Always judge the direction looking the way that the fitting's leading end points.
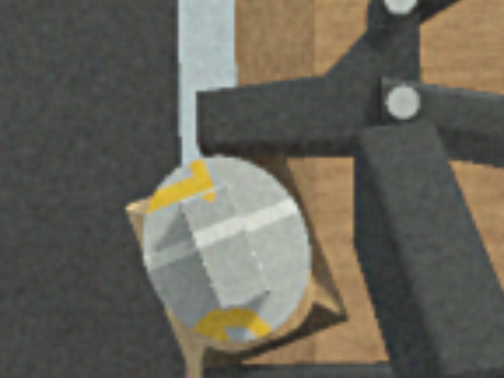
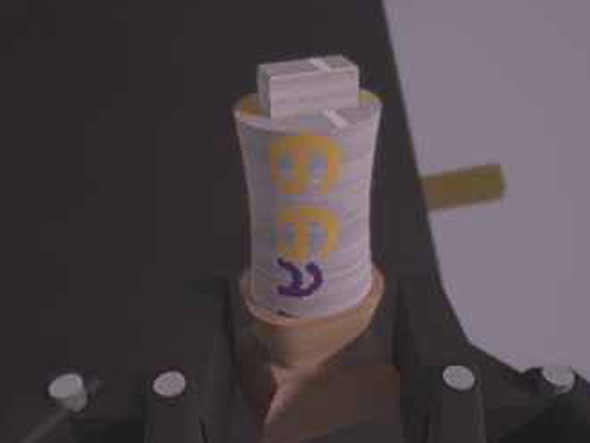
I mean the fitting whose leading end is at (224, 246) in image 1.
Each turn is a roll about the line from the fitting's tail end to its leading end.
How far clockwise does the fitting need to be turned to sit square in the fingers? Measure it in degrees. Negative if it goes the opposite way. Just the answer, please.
-20
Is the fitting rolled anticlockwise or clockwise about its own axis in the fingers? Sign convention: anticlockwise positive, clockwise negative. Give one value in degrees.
-20
